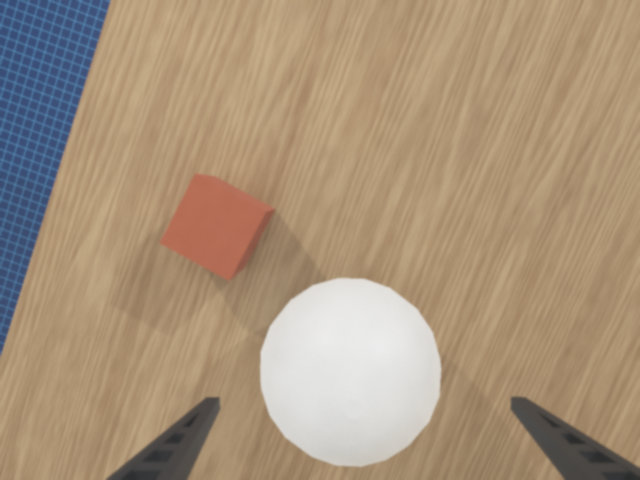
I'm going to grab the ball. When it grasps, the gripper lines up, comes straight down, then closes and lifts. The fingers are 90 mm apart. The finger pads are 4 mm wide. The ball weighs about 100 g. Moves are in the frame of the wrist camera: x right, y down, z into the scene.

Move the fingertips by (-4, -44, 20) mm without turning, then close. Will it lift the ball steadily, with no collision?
No

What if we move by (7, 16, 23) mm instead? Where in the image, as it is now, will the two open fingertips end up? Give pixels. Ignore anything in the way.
(253, 425) and (503, 425)
